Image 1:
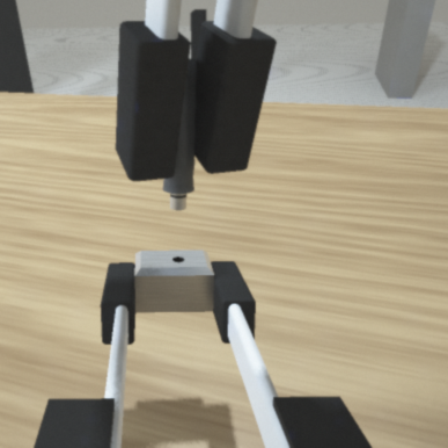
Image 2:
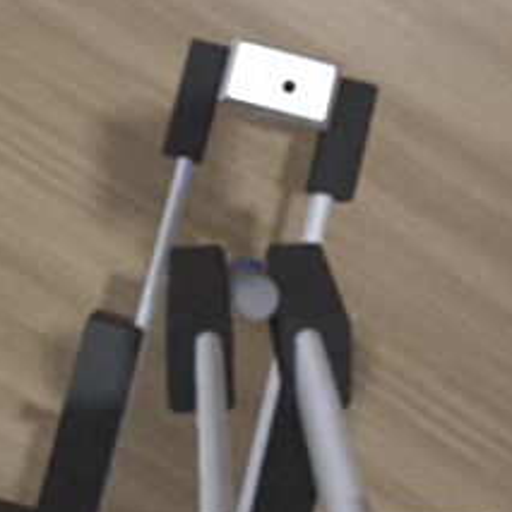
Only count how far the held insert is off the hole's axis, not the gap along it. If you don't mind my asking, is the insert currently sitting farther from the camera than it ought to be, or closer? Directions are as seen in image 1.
closer
